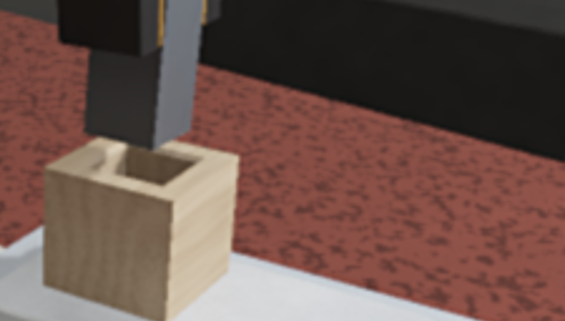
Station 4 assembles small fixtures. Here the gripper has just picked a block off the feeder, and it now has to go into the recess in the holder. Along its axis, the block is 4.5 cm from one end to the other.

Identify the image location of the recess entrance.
x=142, y=161
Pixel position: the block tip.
x=137, y=133
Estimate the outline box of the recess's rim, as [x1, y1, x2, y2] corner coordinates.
[85, 141, 199, 184]
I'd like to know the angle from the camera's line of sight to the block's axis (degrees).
71.2
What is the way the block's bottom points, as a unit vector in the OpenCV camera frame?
[-0.04, 0.94, 0.34]
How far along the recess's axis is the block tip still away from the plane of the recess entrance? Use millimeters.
7.3 mm
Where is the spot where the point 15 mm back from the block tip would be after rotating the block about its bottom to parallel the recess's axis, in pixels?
x=139, y=78
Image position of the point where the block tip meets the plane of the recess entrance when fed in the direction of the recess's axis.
x=135, y=158
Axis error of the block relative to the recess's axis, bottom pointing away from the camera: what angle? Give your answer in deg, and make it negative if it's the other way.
-1.0
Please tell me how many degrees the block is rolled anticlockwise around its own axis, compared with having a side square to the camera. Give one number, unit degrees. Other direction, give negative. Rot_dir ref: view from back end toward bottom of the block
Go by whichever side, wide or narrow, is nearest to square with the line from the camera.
-27.3
